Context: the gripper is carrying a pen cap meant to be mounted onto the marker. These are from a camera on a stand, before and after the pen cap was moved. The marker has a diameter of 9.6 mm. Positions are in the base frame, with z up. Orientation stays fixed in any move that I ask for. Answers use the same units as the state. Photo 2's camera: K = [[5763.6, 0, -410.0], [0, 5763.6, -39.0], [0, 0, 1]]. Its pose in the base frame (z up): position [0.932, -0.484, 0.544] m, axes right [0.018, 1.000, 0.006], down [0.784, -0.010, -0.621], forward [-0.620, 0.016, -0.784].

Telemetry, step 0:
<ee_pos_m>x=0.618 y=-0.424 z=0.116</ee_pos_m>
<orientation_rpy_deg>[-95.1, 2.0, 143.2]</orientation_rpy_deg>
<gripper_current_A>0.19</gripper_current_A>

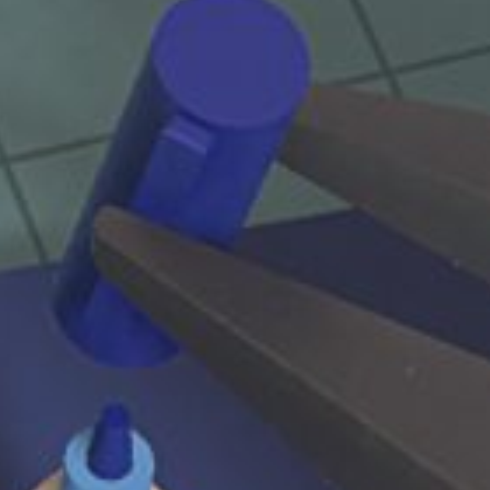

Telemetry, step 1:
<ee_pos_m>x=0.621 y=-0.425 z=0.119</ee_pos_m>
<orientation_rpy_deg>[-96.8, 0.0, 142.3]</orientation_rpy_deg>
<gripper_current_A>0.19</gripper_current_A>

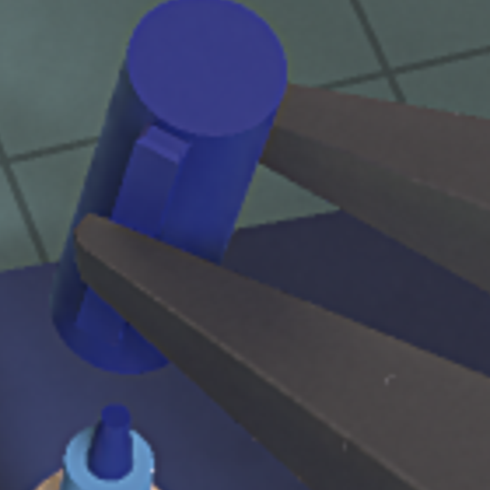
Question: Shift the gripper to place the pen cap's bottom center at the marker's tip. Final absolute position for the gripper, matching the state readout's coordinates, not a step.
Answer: x=0.625 y=-0.425 z=0.107
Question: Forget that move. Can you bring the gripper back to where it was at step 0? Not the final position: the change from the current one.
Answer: x=-0.003 y=0.001 z=-0.003
